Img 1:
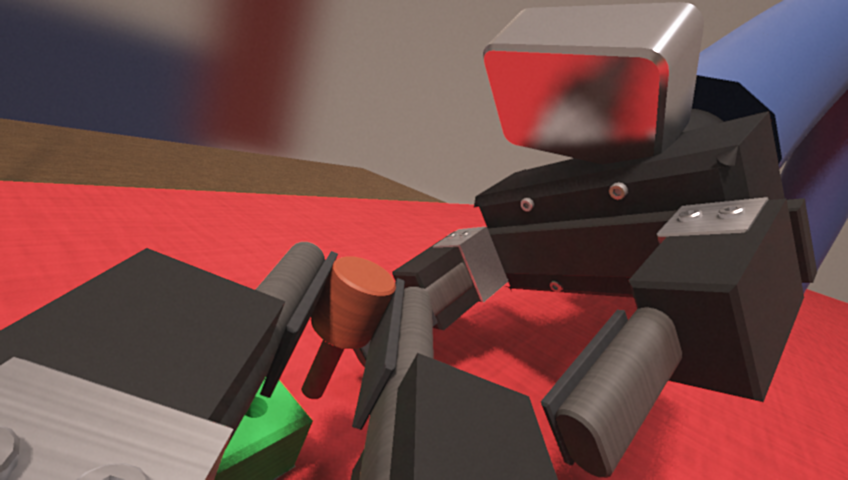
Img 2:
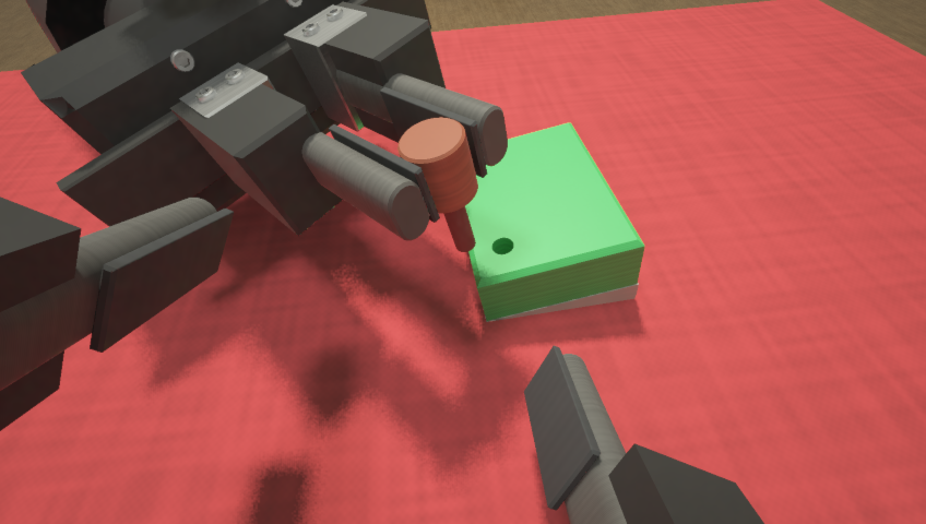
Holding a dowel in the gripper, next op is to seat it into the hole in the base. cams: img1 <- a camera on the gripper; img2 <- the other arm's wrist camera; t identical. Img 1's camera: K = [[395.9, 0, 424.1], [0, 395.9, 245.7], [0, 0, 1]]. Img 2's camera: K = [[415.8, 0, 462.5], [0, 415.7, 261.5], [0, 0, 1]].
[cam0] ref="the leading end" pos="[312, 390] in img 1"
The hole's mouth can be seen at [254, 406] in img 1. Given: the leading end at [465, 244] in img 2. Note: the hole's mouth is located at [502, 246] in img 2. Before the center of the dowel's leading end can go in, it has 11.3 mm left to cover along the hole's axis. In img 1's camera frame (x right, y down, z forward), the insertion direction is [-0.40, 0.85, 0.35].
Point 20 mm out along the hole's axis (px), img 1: [276, 342]
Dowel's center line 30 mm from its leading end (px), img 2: [434, 149]
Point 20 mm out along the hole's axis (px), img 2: [492, 193]
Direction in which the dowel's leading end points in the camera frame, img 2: [0.21, 0.59, 0.78]
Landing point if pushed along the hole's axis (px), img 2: [473, 270]
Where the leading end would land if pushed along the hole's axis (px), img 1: [298, 424]
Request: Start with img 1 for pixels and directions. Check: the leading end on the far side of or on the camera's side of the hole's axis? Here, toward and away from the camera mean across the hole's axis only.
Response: Camera's side
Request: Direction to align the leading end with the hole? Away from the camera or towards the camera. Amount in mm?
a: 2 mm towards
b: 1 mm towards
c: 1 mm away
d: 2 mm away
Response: d
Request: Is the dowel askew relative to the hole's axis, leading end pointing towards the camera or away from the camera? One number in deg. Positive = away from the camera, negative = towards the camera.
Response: -1
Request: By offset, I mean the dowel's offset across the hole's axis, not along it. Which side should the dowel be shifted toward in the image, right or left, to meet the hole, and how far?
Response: Left, 11 mm
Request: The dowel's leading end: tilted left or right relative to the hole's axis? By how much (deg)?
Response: Left, 2°
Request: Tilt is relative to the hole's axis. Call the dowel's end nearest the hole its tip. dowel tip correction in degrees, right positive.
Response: 2
